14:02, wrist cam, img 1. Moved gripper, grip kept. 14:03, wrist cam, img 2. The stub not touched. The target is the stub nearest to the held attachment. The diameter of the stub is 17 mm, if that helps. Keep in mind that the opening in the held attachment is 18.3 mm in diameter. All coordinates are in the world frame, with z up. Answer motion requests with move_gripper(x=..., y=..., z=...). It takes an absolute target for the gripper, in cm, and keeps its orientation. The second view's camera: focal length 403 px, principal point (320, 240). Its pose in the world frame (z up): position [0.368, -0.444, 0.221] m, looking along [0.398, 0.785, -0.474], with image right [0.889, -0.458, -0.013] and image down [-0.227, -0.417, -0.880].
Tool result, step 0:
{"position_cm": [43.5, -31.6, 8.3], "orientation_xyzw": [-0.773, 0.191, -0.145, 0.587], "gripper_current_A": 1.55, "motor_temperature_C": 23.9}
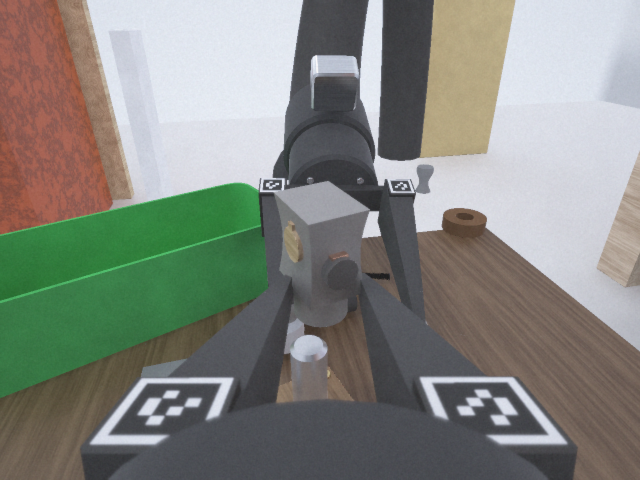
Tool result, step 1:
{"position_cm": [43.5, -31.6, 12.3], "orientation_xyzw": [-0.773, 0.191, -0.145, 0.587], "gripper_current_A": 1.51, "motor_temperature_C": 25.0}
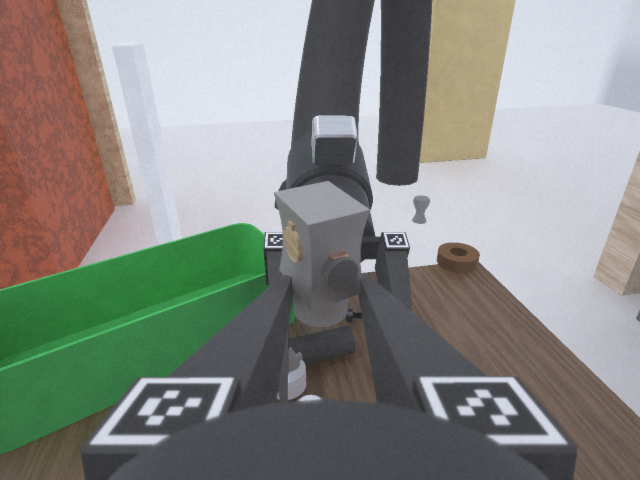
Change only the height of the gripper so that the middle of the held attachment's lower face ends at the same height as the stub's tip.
move_gripper(x=43.5, y=-31.6, z=6.6)
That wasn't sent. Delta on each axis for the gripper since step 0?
[0.0, 0.0, 4.0]
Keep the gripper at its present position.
move_gripper(x=43.5, y=-31.6, z=12.3)
